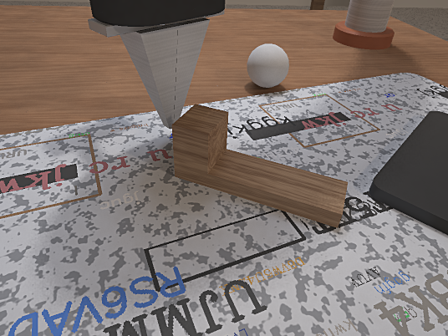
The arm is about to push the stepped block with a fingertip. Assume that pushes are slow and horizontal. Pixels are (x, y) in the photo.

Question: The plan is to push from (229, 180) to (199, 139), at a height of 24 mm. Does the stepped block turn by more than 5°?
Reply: Yes
